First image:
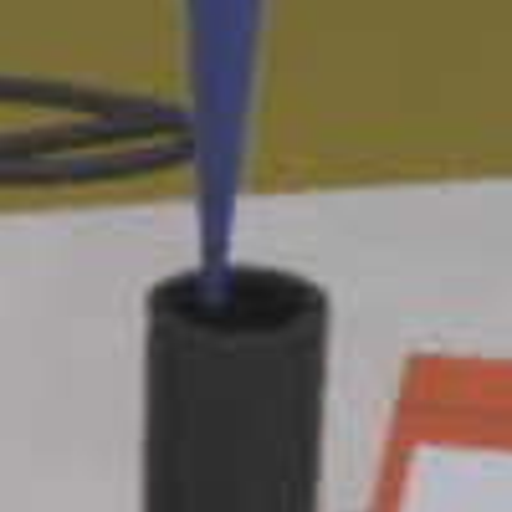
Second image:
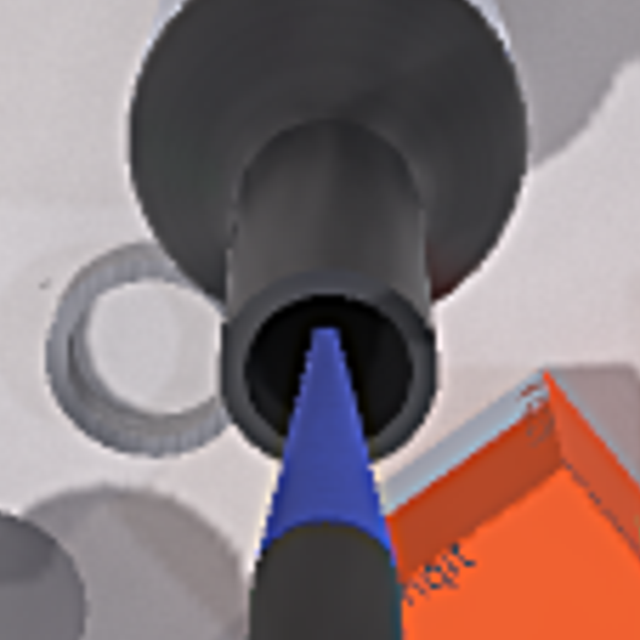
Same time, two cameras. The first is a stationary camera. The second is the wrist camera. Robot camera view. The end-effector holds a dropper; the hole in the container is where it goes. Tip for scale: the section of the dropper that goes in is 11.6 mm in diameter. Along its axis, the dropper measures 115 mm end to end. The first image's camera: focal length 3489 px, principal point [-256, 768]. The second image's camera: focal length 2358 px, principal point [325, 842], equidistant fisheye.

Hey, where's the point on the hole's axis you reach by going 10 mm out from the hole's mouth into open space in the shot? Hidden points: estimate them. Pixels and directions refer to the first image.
[241, 226]
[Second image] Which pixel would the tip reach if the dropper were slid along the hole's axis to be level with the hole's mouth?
[325, 332]
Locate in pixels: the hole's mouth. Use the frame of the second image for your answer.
[328, 372]
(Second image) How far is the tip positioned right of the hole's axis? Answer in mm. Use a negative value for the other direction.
0
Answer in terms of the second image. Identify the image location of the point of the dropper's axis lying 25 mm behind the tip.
[325, 437]
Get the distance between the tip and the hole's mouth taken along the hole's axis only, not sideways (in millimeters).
2
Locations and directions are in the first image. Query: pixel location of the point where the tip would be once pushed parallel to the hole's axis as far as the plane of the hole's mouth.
[212, 313]
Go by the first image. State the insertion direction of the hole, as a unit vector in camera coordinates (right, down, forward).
[0.04, 0.84, 0.54]
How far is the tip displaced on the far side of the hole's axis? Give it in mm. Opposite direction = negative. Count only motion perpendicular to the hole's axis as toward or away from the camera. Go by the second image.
-4
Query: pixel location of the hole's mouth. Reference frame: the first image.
[237, 303]
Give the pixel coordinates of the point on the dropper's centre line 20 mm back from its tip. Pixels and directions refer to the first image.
[218, 145]
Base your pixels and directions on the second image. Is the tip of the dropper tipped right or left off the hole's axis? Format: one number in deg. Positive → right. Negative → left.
0
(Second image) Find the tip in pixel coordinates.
[325, 338]
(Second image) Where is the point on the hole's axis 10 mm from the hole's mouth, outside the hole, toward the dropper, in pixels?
[328, 411]
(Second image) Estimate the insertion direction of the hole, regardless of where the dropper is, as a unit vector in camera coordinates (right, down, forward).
[0.00, -0.55, 0.84]
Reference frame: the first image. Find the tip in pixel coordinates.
[212, 301]
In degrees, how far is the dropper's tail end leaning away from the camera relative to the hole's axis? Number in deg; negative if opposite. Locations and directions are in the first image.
0
